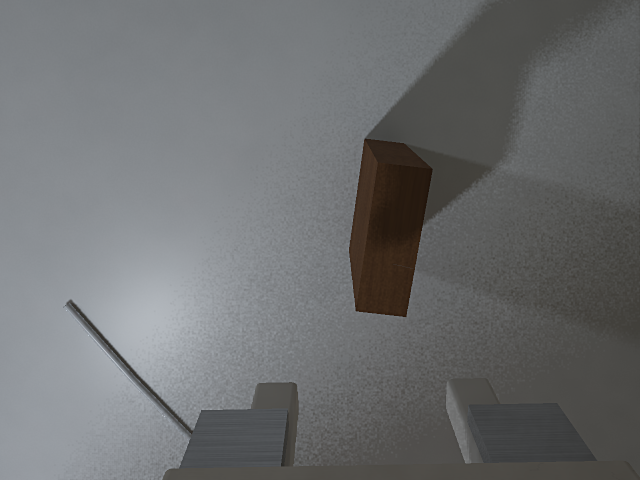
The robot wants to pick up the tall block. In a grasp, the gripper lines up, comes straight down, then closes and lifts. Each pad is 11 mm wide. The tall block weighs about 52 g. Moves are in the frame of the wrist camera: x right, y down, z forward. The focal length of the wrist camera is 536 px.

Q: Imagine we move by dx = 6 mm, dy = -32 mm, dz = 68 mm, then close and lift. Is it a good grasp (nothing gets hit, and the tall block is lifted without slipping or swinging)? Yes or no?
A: Yes

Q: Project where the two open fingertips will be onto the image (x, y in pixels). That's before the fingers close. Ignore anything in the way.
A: (318, 275) and (422, 272)

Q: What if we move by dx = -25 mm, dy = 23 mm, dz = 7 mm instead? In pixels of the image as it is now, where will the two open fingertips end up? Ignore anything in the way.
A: (218, 462) and (358, 459)

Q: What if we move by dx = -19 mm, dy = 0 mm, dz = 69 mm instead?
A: (260, 349) and (363, 346)

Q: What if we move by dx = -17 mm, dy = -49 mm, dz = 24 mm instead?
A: (251, 233) and (379, 229)

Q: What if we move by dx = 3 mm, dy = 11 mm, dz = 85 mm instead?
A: (312, 365) and (408, 363)

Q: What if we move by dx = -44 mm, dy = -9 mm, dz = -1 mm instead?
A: (150, 368) and (297, 365)

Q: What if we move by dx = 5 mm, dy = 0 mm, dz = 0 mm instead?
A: (315, 395) and (462, 392)

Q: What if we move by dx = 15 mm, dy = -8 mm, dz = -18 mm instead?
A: (352, 385) and (518, 381)

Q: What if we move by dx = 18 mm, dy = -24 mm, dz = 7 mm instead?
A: (355, 312) and (497, 308)
